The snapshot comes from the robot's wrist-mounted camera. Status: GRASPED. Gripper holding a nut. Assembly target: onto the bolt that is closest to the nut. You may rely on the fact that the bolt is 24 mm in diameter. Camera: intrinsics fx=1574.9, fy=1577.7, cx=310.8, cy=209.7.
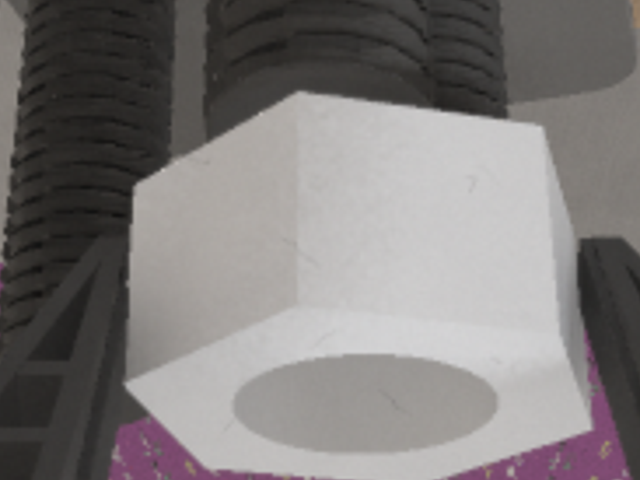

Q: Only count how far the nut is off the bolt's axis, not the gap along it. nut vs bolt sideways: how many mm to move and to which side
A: 3.9 mm, left

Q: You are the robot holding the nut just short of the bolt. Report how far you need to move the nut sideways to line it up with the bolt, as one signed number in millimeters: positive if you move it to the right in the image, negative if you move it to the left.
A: -3.9 mm
